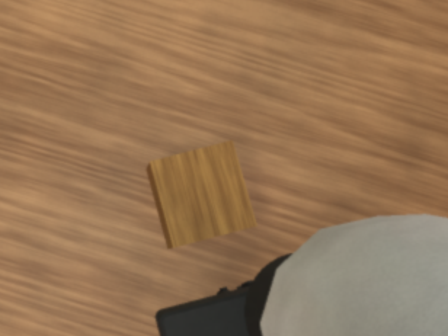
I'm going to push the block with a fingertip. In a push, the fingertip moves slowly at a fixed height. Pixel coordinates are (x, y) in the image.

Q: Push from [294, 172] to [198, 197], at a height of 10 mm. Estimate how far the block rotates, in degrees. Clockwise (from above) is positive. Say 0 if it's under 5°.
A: 0
